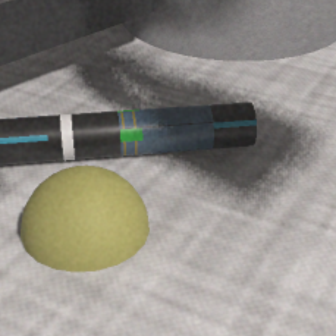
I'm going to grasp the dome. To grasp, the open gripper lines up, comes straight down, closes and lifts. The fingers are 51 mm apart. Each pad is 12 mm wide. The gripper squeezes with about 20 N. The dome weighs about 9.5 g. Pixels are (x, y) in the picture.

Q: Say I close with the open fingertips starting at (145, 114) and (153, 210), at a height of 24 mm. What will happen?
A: The fingers miss it, and close on air.
